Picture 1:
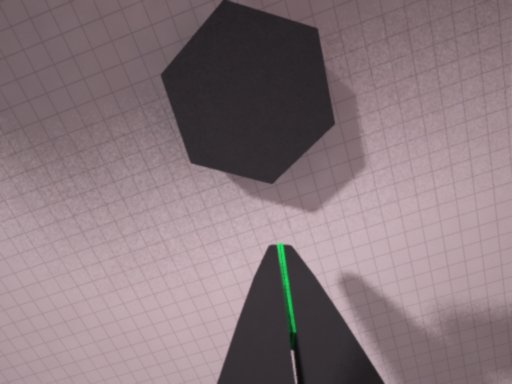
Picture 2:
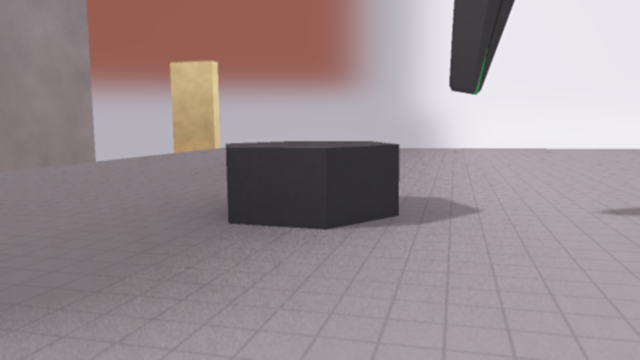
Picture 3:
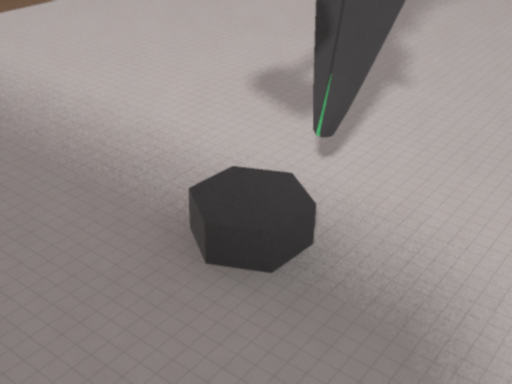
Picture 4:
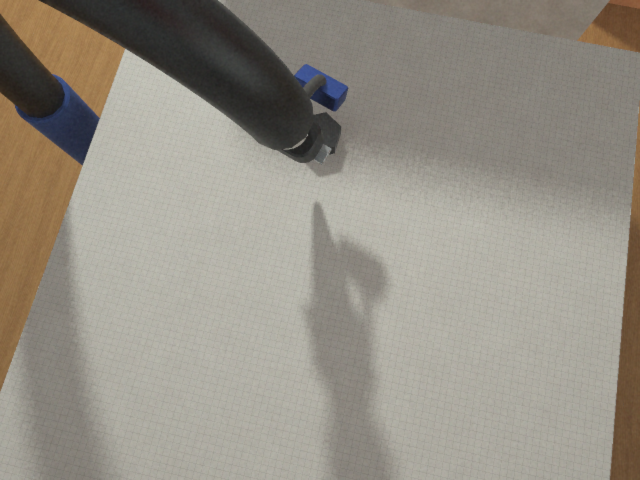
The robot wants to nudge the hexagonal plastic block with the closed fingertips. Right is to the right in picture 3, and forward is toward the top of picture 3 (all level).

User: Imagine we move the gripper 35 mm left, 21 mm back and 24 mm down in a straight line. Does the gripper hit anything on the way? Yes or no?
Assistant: Yes
